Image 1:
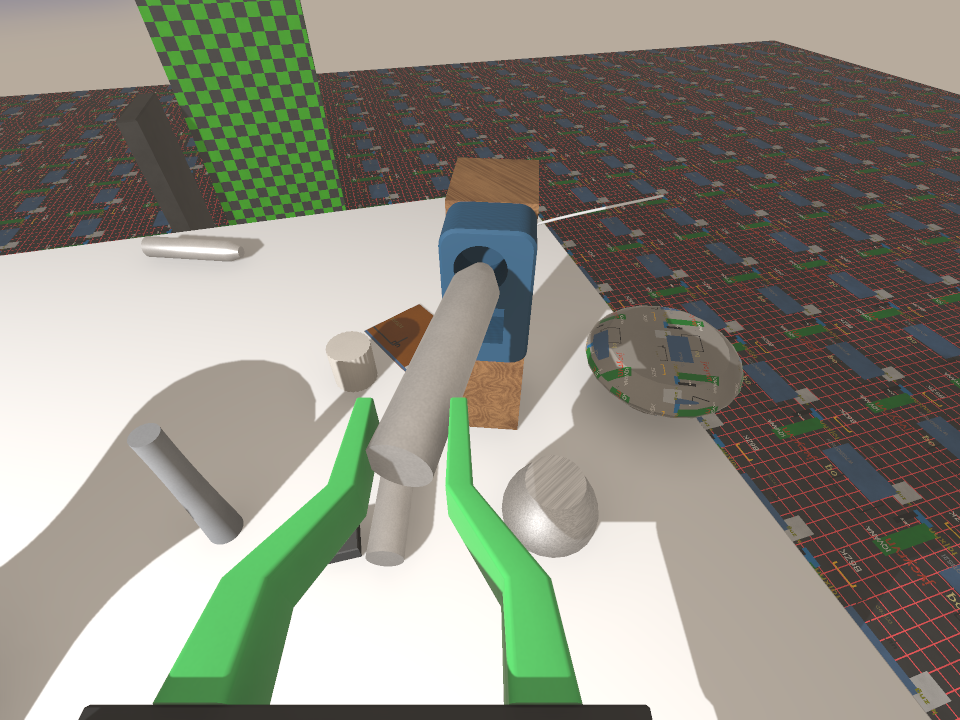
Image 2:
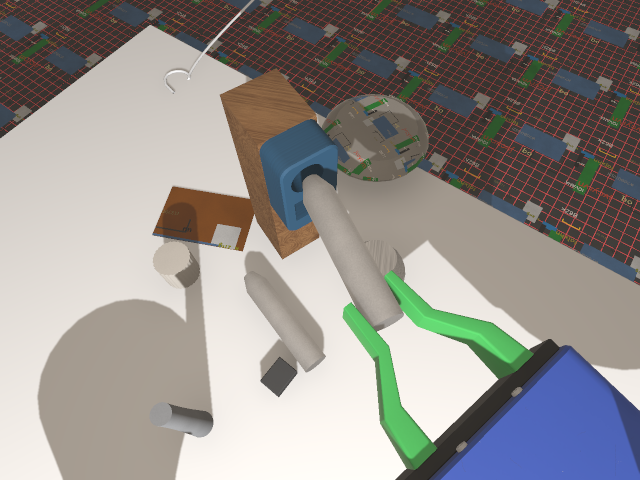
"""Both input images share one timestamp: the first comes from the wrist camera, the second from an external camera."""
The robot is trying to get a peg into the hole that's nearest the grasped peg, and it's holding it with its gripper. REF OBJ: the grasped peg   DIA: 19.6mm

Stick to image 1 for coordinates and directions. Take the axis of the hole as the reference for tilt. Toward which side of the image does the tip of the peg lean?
Right
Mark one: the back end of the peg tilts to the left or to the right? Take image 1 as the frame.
left
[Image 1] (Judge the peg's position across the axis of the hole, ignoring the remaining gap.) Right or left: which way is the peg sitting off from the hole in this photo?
right
